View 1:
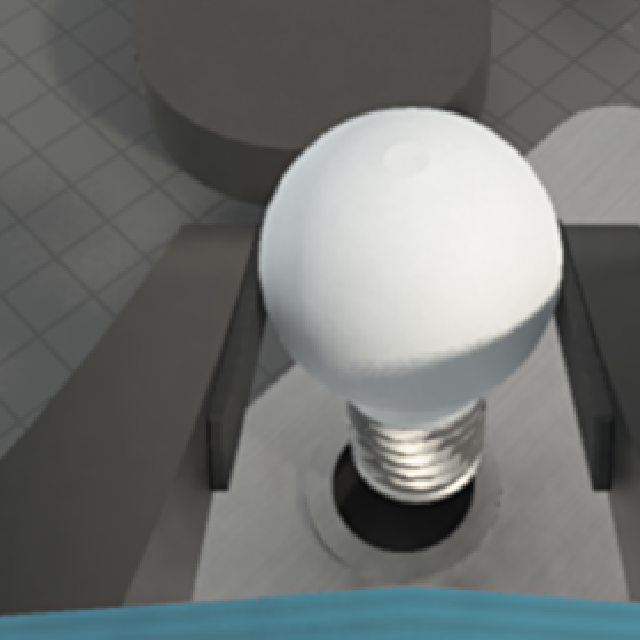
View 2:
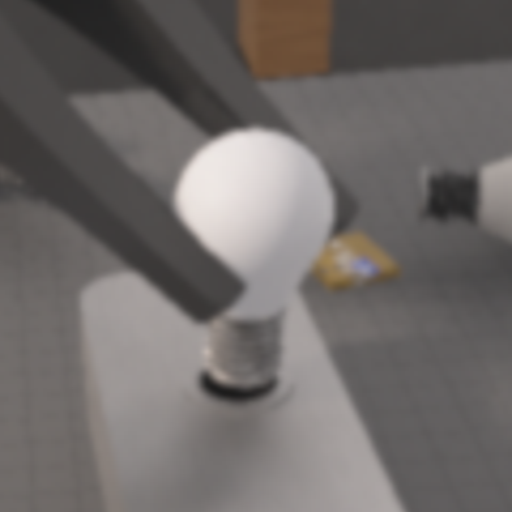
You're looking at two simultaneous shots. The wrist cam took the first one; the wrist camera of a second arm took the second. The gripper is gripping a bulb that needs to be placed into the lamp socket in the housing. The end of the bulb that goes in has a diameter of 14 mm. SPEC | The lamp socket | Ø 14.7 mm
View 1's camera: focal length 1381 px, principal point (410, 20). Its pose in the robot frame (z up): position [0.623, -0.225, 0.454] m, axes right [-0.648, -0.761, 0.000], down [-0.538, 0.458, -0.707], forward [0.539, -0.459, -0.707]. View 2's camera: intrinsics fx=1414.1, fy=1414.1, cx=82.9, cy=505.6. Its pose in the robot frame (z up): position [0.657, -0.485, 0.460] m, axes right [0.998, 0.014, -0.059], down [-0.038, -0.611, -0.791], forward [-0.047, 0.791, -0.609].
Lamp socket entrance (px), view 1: (403, 482)
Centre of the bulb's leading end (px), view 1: (417, 441)
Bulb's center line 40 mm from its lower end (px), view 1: (407, 182)
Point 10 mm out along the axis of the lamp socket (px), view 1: (402, 434)
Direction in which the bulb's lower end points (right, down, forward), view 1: [0.02, 0.73, 0.68]
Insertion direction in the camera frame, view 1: [0.00, 0.71, 0.71]
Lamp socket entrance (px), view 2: (238, 380)
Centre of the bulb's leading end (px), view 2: (243, 366)
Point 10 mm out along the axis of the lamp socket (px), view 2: (238, 332)
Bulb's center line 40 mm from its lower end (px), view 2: (256, 155)
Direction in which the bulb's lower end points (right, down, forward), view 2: [0.01, 0.79, 0.62]
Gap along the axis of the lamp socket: 4.5 mm
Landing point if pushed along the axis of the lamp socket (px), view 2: (242, 387)
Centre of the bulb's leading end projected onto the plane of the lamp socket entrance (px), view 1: (417, 463)

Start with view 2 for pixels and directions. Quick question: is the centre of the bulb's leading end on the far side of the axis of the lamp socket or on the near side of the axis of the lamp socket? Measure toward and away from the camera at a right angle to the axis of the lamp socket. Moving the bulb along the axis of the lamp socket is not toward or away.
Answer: Near side

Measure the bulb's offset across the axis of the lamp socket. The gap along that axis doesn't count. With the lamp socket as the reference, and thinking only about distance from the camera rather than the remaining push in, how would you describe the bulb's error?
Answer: Closer to the camera than the target

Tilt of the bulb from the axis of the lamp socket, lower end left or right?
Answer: Left

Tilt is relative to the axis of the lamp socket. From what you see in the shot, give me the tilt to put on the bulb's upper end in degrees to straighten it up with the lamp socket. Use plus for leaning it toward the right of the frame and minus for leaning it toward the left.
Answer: -3°

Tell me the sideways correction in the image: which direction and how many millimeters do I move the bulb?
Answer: Left, 0.9 mm

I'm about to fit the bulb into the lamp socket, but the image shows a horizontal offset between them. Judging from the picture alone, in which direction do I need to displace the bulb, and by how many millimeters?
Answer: Left, 0.9 mm.
